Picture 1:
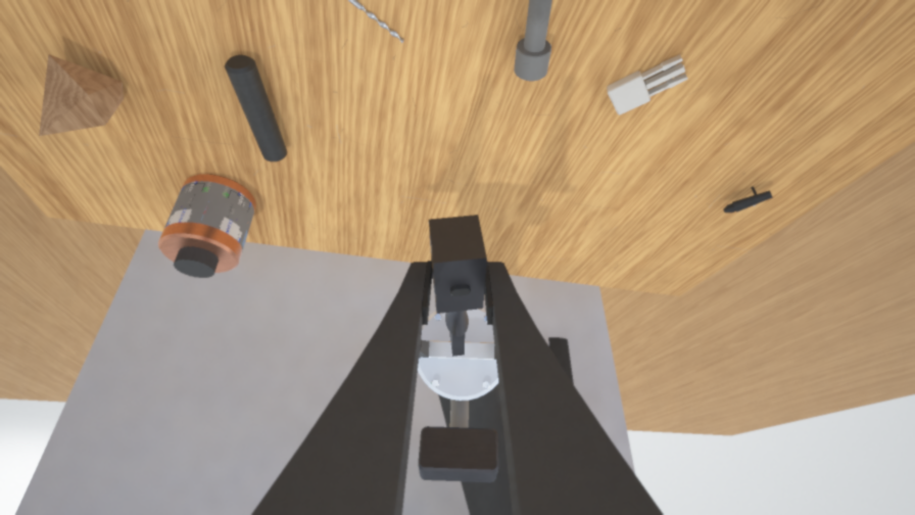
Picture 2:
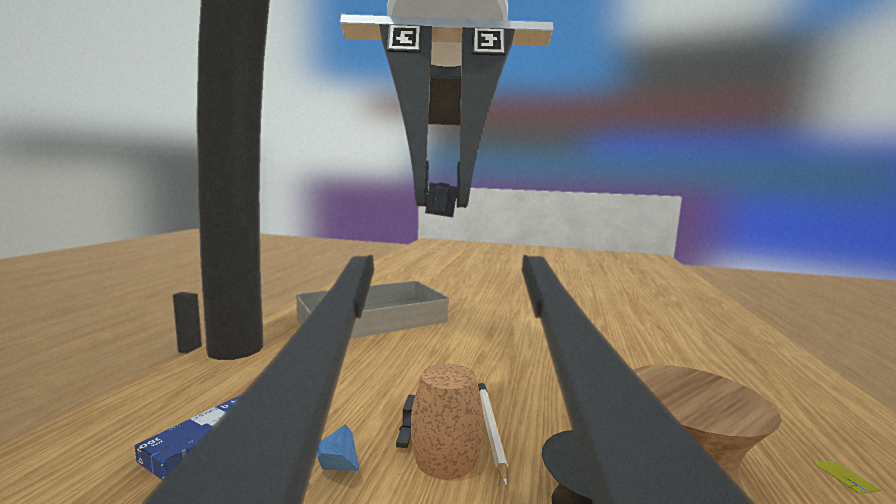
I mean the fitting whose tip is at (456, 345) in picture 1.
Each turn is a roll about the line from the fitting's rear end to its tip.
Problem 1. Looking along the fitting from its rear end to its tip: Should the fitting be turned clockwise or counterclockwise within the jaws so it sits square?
Clockwise
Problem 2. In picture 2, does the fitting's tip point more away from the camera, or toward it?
Toward
